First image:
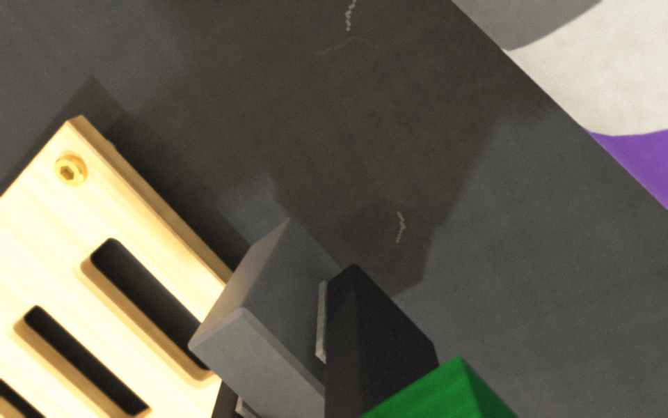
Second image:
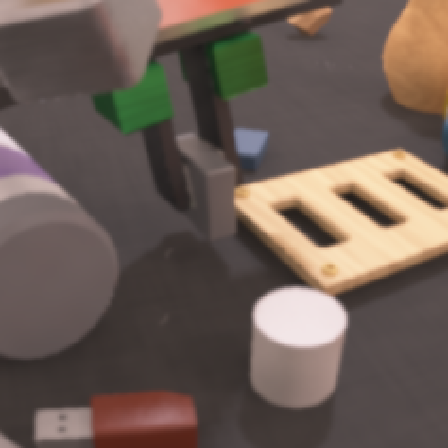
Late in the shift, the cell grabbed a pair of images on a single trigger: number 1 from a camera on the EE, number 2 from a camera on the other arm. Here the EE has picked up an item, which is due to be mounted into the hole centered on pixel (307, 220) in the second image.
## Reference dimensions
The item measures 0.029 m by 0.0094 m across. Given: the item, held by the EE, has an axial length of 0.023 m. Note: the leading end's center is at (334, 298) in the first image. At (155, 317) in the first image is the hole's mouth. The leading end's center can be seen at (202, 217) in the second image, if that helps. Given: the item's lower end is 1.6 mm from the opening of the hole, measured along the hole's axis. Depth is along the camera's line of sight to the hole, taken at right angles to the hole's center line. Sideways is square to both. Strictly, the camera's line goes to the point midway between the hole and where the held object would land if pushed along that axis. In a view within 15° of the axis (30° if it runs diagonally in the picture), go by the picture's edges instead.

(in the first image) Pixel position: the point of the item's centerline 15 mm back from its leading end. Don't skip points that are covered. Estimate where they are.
(315, 366)

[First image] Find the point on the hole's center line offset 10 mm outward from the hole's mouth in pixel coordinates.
(122, 355)

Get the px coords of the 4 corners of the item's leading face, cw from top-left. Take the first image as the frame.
(254, 247), (293, 218), (410, 347), (370, 369)

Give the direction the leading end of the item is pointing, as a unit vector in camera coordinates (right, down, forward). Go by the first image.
[0.16, -0.41, 0.90]

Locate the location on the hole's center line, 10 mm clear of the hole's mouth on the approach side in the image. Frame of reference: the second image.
(310, 193)

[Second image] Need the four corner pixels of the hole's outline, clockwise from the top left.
(267, 202), (296, 195), (351, 238), (321, 248)

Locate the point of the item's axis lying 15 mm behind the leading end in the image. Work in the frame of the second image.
(200, 175)

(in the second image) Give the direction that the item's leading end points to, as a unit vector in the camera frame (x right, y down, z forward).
[0.01, 0.90, 0.44]

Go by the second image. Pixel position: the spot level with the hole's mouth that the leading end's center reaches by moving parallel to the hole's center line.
(202, 221)

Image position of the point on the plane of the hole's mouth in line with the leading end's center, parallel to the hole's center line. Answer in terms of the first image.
(336, 292)

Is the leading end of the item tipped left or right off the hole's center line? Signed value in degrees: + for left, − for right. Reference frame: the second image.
-3

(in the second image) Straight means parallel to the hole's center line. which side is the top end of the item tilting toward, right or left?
left

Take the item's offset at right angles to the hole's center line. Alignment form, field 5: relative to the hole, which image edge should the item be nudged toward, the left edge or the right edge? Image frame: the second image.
Right edge

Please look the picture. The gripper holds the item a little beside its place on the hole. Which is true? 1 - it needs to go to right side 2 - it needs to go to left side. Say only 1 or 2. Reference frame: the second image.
1

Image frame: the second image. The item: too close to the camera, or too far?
Too close

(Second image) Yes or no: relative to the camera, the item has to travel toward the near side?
No

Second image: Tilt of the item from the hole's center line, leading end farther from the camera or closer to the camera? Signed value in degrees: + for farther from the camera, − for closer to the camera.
1

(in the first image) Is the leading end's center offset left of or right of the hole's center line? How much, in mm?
23.4 mm right
